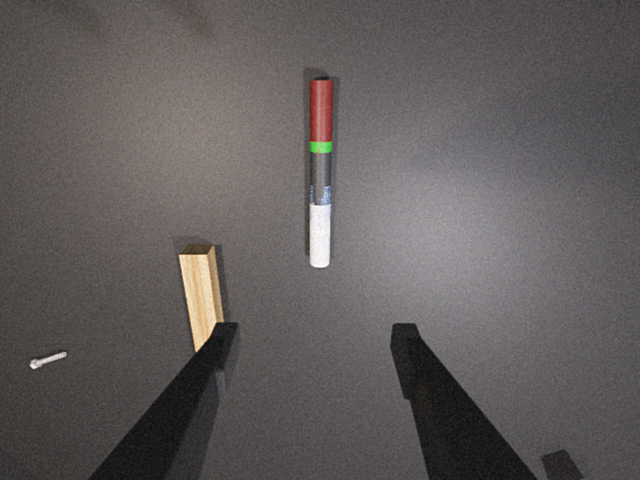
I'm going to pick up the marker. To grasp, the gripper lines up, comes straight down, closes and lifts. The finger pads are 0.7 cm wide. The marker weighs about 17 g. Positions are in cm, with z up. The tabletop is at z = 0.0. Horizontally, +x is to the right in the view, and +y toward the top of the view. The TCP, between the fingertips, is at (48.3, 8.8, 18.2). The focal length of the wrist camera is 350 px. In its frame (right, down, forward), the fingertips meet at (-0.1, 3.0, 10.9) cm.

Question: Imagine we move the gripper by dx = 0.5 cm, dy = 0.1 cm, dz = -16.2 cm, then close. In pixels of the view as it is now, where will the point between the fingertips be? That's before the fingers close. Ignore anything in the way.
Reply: (323, 189)

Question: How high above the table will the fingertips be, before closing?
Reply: 2.0 cm

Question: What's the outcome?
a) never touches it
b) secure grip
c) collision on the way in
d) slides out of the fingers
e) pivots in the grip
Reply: a

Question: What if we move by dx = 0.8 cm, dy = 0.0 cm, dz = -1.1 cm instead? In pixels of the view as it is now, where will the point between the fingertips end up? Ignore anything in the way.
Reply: (338, 314)

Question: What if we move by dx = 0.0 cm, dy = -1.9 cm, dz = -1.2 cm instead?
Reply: (316, 354)

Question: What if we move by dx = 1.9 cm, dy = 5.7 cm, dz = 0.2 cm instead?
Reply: (392, 150)

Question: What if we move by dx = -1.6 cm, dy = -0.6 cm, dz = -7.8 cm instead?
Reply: (286, 246)

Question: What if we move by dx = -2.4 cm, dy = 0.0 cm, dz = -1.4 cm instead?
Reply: (247, 309)

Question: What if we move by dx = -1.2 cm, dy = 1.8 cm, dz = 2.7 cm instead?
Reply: (261, 348)

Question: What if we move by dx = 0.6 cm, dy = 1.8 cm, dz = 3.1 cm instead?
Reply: (342, 363)

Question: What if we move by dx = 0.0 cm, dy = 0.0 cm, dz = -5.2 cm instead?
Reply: (316, 259)
